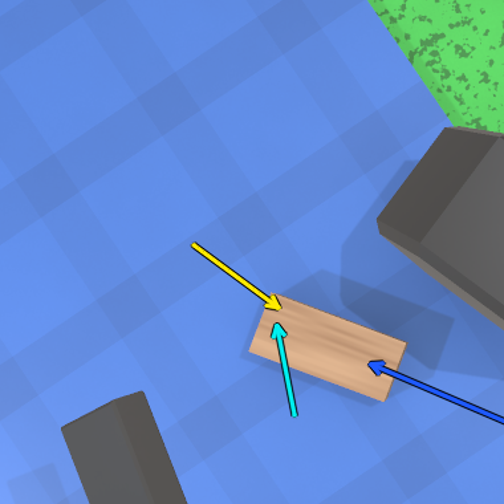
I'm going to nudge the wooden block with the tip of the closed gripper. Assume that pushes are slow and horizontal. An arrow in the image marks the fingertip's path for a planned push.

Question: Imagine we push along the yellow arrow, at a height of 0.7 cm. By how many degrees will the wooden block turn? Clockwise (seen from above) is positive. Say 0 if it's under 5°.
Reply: 0
